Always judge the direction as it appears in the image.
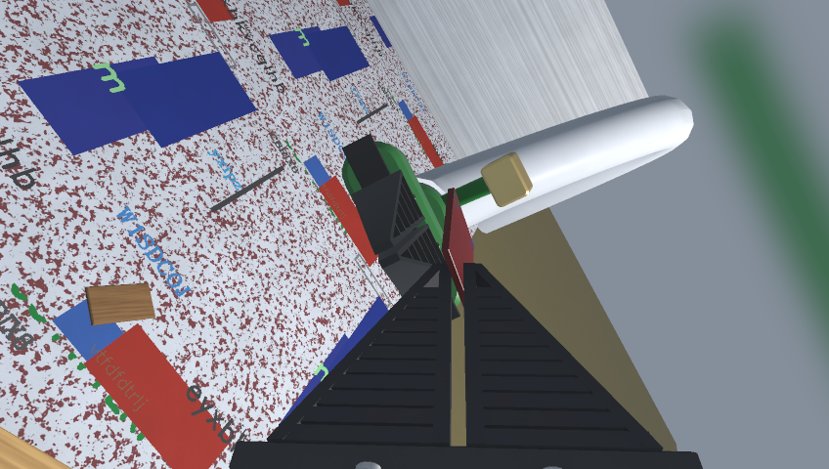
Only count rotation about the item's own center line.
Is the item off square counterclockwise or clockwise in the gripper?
Counterclockwise
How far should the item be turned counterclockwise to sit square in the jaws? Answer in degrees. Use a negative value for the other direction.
-16
